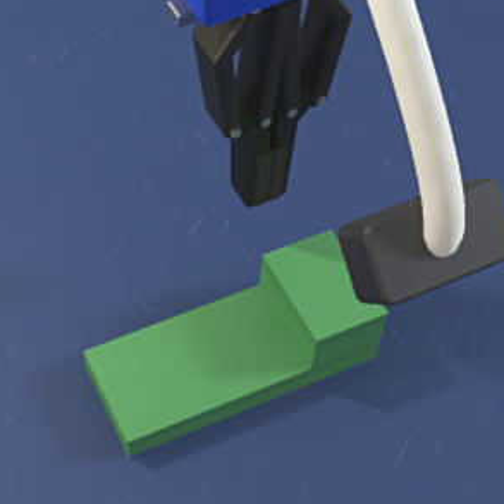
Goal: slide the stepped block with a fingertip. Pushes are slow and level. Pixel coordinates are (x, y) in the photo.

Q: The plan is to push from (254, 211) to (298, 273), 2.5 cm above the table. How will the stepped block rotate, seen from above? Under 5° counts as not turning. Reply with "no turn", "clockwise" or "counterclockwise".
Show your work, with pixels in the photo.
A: In the photo, it goes mostly down.
The center of mass is at (258, 337). Projected to the push's height, it's at (260, 325).
The push's line passes right of the center of mass.
Pushing down, right of the center of mass, turns it clockwise.
Answer: clockwise
